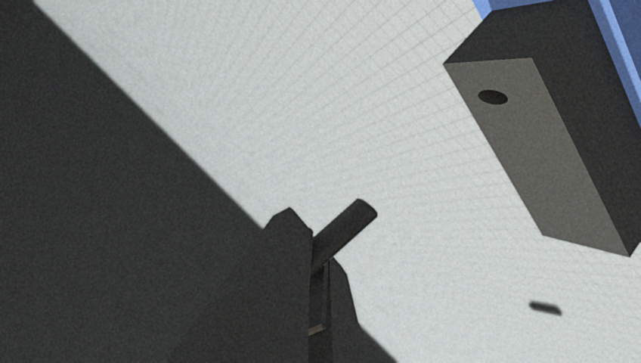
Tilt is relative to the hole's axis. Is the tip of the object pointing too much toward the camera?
Yes
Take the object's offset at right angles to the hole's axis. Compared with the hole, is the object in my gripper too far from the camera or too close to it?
It's too close to the camera.
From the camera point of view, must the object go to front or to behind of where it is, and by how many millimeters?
To behind, 3 mm
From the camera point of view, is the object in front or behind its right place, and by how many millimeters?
In front, 3 mm
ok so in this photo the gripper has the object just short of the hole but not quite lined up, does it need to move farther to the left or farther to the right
farther to the right
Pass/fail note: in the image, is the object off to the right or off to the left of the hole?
Off to the left
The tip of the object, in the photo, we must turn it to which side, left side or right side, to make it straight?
left
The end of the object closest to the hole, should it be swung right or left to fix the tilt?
It should be swung left.
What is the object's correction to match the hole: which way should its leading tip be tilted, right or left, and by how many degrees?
Left, 7 degrees
